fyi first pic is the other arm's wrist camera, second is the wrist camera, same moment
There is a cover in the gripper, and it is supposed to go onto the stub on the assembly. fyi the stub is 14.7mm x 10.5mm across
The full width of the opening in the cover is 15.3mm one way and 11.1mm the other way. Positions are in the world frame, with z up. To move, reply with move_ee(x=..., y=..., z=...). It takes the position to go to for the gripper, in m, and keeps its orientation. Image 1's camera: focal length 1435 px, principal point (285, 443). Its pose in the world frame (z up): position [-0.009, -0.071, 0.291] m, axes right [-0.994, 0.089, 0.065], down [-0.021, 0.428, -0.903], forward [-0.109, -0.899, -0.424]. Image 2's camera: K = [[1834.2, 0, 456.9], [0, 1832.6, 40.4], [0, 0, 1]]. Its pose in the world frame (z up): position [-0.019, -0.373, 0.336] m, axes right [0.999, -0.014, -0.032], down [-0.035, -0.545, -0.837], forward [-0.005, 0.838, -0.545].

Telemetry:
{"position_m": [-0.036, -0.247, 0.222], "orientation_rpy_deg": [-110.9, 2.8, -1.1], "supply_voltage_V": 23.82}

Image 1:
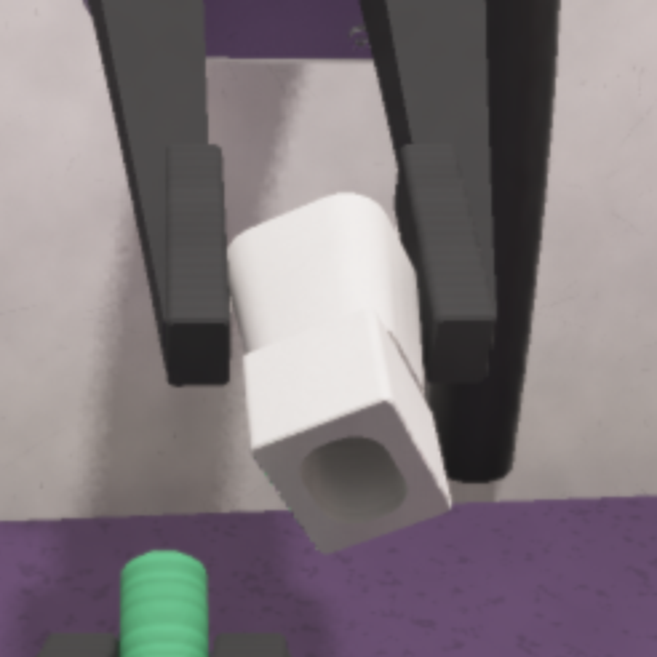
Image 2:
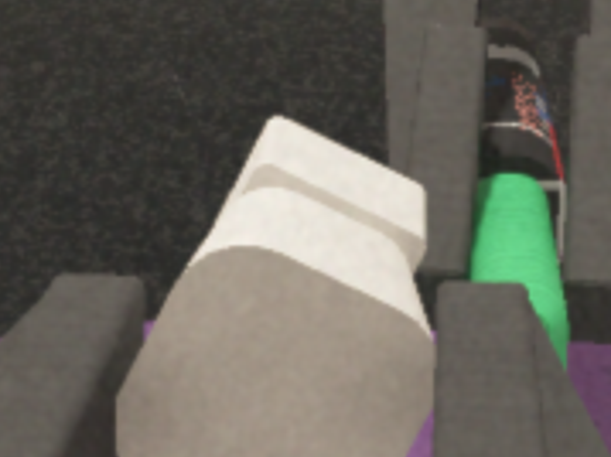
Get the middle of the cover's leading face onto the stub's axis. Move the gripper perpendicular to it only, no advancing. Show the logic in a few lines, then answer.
Now at [-0.036, -0.247, 0.222]
Move by [0.022, -0.005, -0.014]
x: -0.036 + 0.022 = -0.014
y: -0.247 - 0.005 = -0.252
z: 0.222 - 0.014 = 0.208
Answer: move_ee(x=-0.014, y=-0.252, z=0.208)
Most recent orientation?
[-110.9, 2.8, -1.1]
